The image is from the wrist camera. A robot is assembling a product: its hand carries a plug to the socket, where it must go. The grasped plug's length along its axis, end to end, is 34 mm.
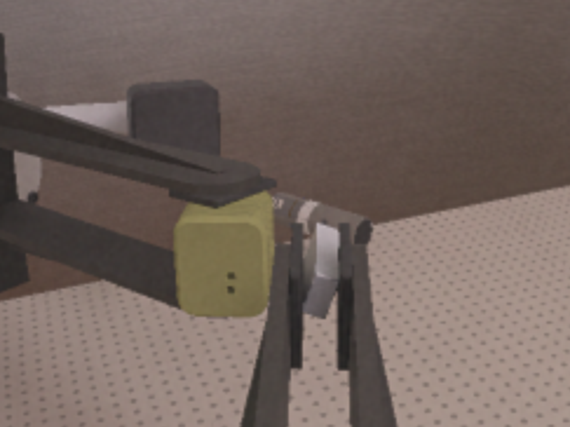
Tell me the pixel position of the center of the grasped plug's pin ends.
(321, 228)
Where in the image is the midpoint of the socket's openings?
(230, 283)
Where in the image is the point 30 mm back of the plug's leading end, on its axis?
(320, 287)
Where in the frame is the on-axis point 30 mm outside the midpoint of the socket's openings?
(212, 350)
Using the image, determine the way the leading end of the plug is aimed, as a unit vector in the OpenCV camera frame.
[-0.01, -0.36, 0.93]
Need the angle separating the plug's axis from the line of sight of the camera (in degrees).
20.1 deg
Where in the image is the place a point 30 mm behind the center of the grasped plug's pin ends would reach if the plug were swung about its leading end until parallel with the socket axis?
(320, 287)
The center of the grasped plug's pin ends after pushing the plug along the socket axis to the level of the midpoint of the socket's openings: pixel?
(321, 228)
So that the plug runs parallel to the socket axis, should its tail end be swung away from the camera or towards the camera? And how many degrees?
0.0 deg
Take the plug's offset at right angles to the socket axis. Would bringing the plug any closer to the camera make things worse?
Yes
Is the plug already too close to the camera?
Yes
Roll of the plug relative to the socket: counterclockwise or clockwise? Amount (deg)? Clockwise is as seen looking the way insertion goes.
Hard to tell from this view: probably between 41.0 deg clockwise and 11.0 deg clockwise. I'd look again from closer, or from another side.
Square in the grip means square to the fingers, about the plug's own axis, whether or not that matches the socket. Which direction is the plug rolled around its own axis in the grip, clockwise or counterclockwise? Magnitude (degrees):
Unclear from this view: probably between 37.0 deg clockwise and 7.0 deg clockwise. A closer look or another angle would help.
